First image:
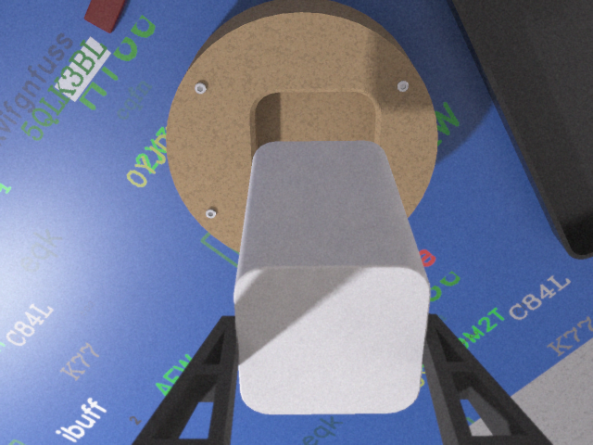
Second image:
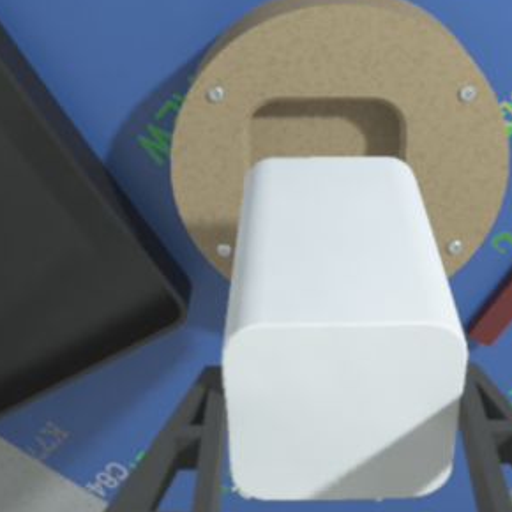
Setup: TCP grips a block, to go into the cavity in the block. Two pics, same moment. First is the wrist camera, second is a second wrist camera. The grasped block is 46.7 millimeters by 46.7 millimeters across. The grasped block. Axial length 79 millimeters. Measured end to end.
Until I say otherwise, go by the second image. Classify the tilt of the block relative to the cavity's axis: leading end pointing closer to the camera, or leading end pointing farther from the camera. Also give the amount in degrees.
0°

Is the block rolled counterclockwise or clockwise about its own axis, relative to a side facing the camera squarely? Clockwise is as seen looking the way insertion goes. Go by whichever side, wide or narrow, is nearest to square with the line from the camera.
Clockwise

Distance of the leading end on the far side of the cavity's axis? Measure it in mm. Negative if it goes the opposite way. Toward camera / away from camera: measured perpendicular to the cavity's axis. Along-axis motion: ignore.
-1
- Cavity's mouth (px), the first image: (315, 151)
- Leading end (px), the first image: (319, 201)
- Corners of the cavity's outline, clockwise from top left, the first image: (253, 94), (377, 92), (371, 203), (258, 204)
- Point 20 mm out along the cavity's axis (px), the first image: (316, 171)
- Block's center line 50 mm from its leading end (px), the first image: (325, 280)
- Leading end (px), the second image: (329, 233)
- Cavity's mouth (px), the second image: (324, 174)
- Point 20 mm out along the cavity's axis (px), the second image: (326, 200)
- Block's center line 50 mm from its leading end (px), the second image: (337, 336)
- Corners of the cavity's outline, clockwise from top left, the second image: (246, 103), (402, 102), (395, 239), (252, 240)
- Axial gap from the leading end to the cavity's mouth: 44 mm
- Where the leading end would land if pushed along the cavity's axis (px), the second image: (324, 170)
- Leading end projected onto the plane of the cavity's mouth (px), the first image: (315, 153)
